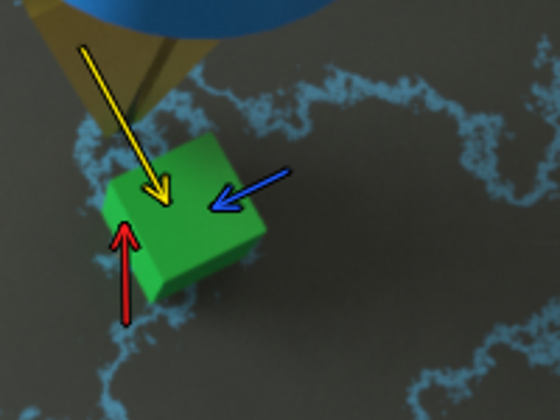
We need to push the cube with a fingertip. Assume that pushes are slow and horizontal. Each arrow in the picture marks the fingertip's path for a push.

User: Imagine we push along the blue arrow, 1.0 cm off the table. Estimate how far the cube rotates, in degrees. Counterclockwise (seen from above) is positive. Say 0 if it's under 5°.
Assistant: 0
